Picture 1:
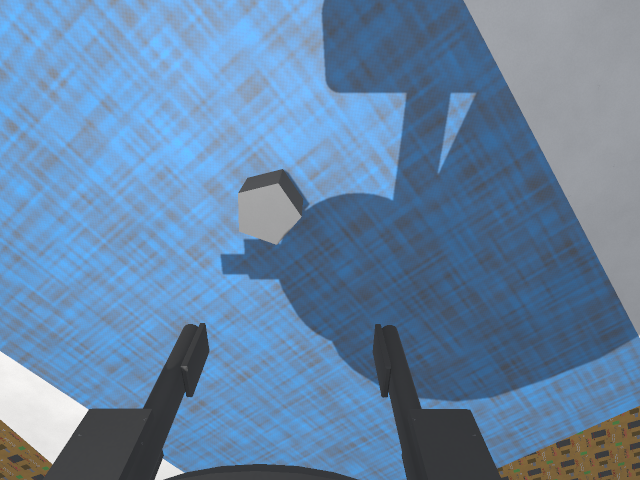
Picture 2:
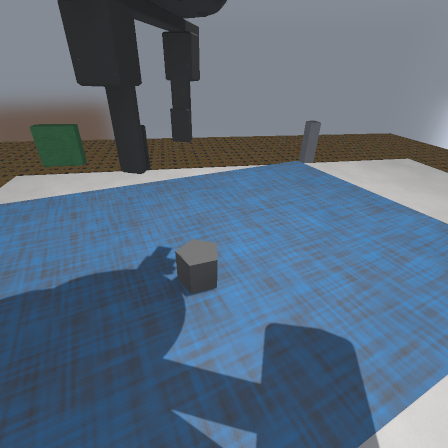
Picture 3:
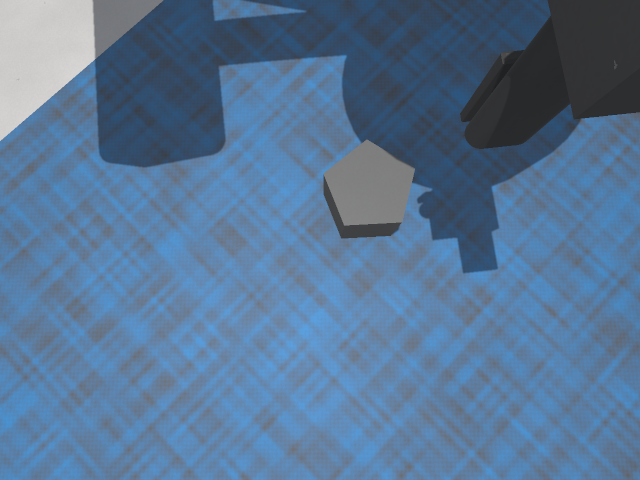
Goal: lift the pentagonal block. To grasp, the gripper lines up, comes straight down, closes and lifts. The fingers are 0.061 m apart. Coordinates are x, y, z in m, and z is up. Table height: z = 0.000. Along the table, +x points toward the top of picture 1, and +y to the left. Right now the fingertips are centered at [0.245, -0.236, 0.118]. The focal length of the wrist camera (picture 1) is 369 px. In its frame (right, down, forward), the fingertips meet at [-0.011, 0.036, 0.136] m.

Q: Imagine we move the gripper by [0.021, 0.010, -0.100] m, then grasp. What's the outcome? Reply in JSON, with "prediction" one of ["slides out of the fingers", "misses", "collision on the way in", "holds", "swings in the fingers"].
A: {"prediction": "holds"}

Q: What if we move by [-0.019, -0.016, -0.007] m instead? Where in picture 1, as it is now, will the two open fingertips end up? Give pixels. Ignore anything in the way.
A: [258, 361] and [407, 361]

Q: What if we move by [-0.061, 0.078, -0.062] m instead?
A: [116, 348] and [220, 349]

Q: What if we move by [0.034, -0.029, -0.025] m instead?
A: [289, 224] and [445, 225]

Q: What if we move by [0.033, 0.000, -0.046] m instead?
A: [225, 207] and [363, 208]
